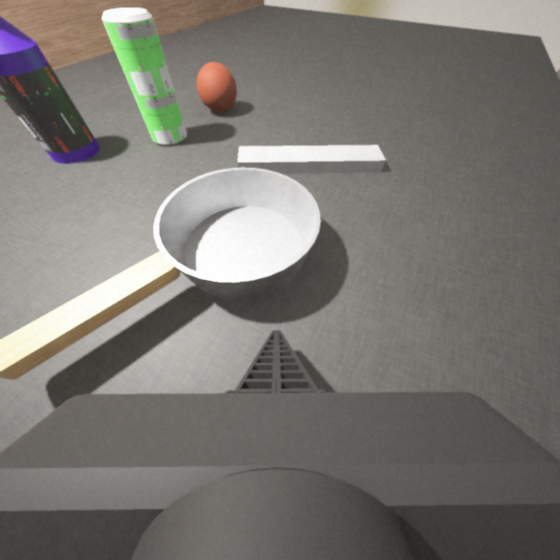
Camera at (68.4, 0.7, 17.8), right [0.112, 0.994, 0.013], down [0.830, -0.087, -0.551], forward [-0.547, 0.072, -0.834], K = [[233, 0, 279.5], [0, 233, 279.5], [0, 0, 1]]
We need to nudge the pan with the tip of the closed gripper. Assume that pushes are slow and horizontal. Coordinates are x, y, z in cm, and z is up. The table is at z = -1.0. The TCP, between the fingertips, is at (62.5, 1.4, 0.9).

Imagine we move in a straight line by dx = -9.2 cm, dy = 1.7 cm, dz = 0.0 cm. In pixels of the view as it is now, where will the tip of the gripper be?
(283, 243)

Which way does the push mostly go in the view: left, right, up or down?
up

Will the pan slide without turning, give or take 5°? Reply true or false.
false
